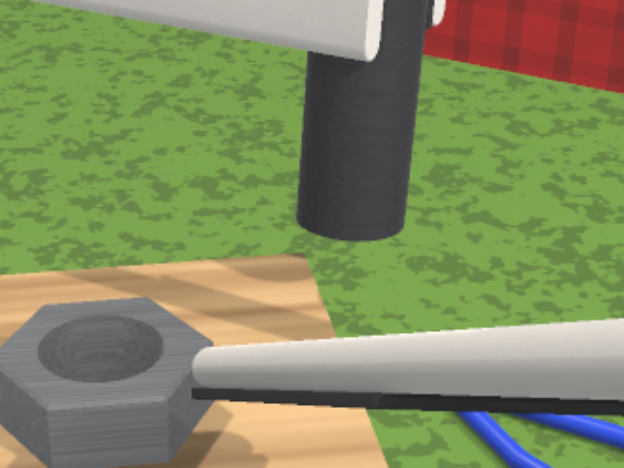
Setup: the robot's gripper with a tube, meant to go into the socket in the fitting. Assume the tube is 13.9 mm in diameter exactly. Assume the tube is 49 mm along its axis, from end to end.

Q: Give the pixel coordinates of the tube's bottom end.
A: x=350, y=220
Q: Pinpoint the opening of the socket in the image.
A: x=100, y=347
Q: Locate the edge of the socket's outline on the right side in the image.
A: x=164, y=347
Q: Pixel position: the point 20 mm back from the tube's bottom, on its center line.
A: x=363, y=68
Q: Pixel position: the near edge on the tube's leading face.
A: x=354, y=241
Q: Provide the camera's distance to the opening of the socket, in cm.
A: 15.5 cm
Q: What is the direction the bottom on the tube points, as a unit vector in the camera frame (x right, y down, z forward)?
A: [-0.02, 0.89, 0.46]
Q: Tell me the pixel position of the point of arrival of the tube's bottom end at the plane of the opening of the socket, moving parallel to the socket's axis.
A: x=349, y=225
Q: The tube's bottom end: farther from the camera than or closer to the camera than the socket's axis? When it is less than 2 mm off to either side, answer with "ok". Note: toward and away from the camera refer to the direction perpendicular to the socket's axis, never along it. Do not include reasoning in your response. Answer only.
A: Farther
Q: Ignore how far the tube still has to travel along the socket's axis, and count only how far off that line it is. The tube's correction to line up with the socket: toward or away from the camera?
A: Toward
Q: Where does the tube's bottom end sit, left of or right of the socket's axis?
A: Right
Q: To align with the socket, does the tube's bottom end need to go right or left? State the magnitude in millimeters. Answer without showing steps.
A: Left, 29.9 mm
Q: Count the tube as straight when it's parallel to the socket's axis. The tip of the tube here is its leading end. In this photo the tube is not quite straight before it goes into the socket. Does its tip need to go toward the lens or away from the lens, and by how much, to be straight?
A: Away from the lens, 4.6°
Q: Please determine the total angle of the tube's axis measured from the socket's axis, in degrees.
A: 5.4 degrees
